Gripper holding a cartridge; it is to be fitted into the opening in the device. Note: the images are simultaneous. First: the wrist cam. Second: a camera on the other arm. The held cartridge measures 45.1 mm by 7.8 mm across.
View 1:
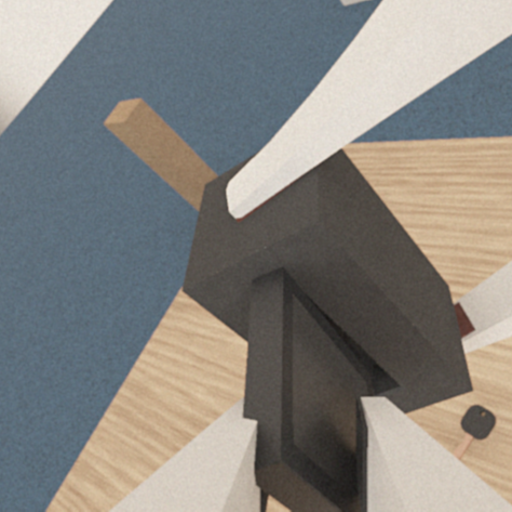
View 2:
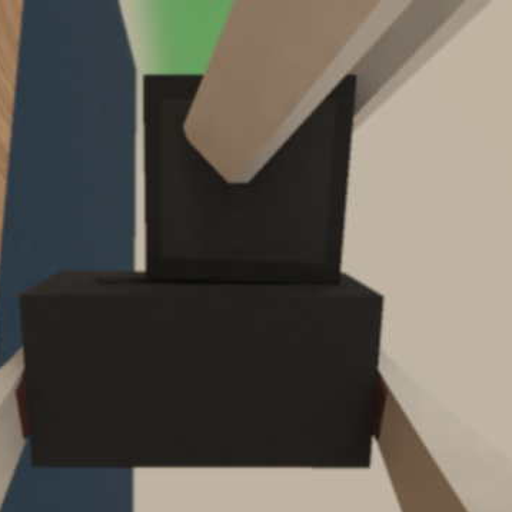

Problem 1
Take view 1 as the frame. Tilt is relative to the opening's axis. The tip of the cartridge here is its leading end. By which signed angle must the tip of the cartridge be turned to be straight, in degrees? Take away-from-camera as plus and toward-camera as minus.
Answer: -2°
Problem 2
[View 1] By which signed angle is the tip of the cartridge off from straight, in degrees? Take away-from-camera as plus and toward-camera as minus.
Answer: +2°
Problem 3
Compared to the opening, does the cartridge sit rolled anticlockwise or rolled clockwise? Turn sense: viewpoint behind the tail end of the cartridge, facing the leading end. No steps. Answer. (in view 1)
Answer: Clockwise
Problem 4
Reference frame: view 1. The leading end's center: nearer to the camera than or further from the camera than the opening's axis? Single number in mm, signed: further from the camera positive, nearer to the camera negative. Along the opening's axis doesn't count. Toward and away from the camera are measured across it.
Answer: -10.2
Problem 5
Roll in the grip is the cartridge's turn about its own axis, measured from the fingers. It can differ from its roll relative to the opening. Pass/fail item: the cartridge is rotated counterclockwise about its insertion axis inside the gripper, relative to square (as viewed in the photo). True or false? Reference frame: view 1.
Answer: True
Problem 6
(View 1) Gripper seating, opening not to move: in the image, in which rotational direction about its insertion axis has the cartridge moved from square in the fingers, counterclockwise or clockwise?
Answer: Counterclockwise
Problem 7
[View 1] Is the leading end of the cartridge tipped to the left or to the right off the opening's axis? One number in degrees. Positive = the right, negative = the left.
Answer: -2
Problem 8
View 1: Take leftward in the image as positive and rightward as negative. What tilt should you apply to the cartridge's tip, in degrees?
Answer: -2°
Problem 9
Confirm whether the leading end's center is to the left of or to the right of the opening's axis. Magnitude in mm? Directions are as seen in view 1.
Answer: Left, 6.3 mm
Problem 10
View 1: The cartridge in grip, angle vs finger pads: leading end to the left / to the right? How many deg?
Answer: Left, 2°
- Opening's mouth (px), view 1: [343, 353]
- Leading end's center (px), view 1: [316, 330]
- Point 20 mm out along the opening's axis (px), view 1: [346, 426]
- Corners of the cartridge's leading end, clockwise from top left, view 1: [252, 278], [283, 265], [370, 374], [343, 383]
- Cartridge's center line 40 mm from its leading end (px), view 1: [324, 496]
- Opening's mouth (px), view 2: [191, 280]
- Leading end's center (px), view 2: [241, 278]
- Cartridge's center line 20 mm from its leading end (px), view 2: [244, 192]
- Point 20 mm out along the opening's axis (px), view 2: [191, 194]
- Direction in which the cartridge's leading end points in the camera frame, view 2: [-0.02, 0.96, 0.29]
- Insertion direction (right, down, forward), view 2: [0.00, 0.97, 0.25]
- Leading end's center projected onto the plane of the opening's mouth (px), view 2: [241, 281]
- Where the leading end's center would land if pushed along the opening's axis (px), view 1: [316, 328]
